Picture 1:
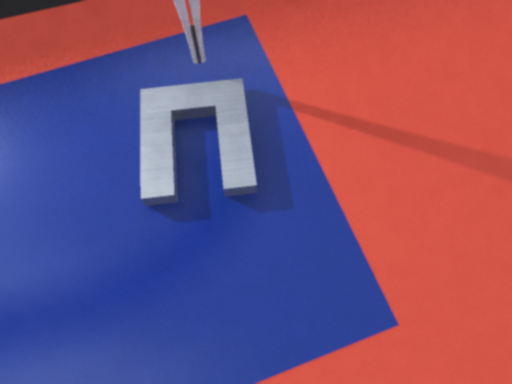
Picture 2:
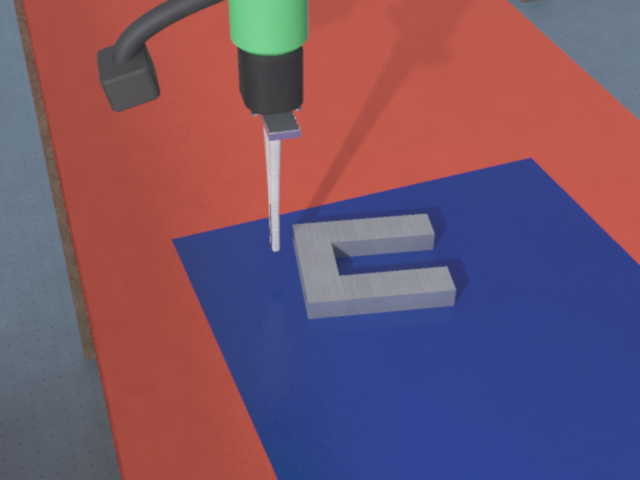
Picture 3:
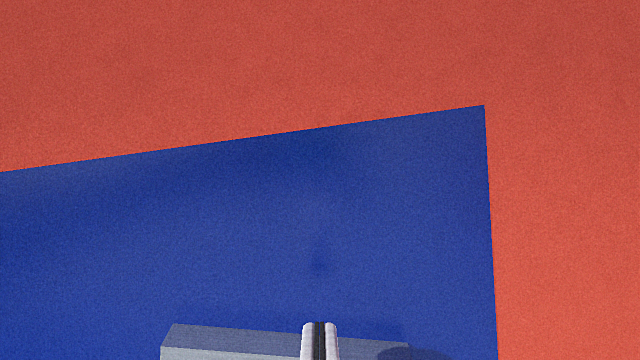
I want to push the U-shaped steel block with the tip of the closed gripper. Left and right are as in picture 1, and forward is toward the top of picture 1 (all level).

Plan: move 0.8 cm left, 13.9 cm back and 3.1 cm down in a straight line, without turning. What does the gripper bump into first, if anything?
The U-shaped steel block
